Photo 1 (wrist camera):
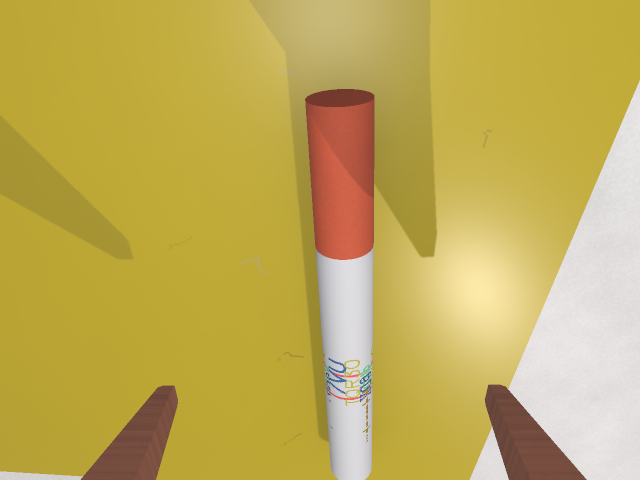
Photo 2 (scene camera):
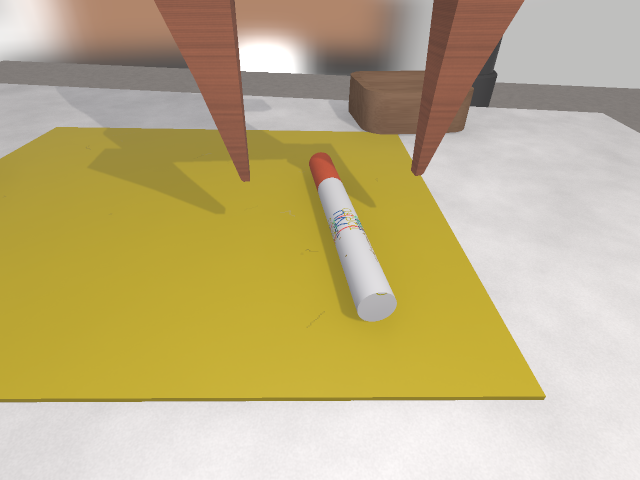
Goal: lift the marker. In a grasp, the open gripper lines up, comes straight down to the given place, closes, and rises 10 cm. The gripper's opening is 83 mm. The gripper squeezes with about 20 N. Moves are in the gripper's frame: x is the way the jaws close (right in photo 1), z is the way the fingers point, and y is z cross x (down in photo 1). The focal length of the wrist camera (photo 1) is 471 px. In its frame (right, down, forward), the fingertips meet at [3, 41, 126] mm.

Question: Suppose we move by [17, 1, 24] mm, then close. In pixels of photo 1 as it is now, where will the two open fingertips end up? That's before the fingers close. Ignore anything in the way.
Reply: [253, 334] and [519, 333]

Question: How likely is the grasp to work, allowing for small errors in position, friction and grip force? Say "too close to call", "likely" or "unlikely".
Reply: too close to call

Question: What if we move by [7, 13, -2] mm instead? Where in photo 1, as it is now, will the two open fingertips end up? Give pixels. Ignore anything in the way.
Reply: [207, 431] and [507, 430]

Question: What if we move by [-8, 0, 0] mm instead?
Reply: [145, 393] and [455, 392]
